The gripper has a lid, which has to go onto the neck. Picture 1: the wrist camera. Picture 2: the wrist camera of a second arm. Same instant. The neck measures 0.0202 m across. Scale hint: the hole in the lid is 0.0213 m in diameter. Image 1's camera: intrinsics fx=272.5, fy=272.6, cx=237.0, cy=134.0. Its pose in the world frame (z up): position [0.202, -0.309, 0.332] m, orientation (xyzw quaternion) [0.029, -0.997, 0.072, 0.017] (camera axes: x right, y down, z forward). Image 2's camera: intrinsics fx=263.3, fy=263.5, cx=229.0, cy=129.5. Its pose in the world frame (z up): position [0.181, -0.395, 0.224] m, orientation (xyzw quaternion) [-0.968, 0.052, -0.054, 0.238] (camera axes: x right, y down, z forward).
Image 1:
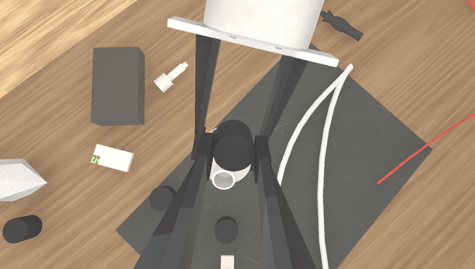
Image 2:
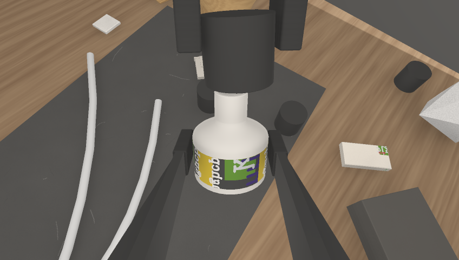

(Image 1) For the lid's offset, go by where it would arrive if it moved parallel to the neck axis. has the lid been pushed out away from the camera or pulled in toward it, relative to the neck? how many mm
pulled in toward the camera, 53 mm

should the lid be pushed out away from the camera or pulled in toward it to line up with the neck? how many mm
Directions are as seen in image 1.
pushed out away from the camera, 53 mm

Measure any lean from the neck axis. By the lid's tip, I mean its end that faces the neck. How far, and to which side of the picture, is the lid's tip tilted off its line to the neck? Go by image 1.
4° to the left

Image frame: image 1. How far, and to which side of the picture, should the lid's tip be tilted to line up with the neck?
4° to the right

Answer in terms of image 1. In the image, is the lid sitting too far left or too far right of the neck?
Right

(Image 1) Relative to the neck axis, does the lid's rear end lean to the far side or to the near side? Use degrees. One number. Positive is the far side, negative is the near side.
0
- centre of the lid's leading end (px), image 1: [232, 136]
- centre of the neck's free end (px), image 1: [223, 180]
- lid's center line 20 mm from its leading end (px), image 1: [234, 150]
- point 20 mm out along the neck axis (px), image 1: [221, 195]
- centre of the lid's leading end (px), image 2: [239, 81]
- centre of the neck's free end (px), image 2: [231, 90]
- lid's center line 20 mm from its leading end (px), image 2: [237, 24]
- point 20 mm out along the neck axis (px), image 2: [231, 56]
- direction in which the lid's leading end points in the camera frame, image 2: [0.05, 0.88, 0.48]
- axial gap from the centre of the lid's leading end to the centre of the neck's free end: 23 mm
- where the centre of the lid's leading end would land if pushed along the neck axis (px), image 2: [237, 134]
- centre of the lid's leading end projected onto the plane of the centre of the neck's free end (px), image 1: [233, 123]

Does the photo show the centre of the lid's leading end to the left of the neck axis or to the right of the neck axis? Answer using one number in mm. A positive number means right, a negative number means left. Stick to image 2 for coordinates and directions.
4

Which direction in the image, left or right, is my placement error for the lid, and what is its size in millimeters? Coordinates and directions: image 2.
Right, 4 mm
